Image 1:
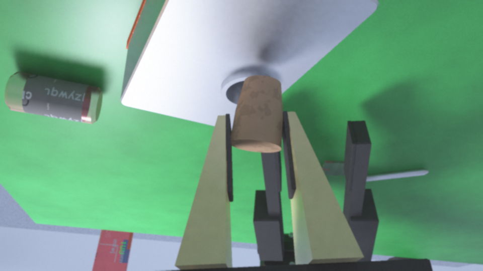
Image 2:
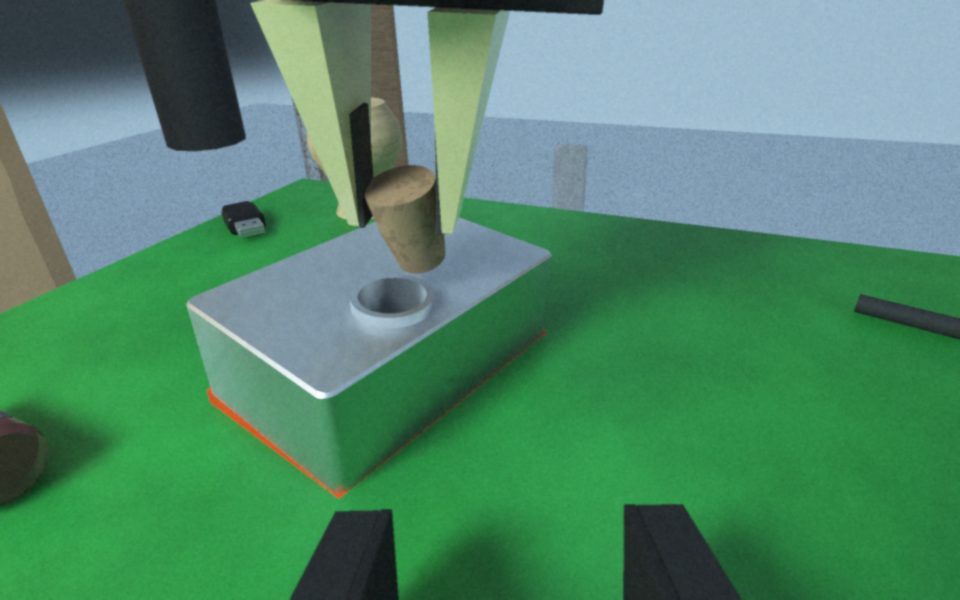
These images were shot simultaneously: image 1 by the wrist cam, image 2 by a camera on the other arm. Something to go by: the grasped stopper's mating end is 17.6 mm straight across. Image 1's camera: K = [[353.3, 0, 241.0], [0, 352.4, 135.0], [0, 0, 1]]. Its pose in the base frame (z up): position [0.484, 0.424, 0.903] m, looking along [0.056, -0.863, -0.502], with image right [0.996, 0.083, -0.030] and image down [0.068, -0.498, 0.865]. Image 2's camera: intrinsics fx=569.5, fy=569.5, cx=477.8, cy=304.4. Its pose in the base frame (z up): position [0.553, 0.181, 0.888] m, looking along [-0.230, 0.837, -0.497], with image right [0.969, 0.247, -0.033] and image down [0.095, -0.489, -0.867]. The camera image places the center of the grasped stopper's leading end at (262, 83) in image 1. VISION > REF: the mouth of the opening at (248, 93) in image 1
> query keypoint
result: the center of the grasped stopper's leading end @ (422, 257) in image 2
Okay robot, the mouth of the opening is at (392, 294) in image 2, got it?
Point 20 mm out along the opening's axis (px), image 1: (250, 136)
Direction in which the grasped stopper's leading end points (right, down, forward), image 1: [0.12, -0.96, 0.25]
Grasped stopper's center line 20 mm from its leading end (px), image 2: (404, 199)
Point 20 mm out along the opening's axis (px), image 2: (388, 227)
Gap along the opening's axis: 4.9 mm
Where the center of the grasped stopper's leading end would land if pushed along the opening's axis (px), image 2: (422, 272)
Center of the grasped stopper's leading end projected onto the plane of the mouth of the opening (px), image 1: (261, 72)

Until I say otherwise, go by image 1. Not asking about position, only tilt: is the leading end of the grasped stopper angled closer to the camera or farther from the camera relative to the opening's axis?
Closer

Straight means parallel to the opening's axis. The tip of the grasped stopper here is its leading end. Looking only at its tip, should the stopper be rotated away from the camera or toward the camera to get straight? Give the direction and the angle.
Away from the camera, 13°

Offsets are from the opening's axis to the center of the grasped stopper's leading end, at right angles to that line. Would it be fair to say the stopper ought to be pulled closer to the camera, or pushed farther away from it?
pushed

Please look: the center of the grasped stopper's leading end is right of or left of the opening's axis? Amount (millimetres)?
Right, 6.0 mm

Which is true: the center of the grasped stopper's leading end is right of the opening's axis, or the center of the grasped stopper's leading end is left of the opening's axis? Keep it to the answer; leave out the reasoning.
Right

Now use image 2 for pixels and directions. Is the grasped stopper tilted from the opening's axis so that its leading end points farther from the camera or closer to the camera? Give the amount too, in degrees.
Farther, 10°

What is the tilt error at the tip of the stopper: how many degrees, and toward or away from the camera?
10° away from the camera
